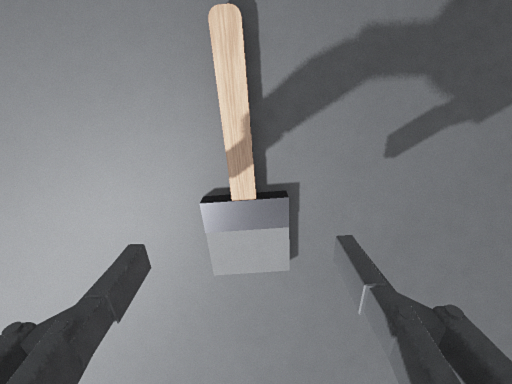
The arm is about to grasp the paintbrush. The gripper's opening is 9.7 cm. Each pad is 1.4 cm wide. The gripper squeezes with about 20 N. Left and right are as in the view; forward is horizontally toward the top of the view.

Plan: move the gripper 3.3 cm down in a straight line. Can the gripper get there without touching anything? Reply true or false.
true
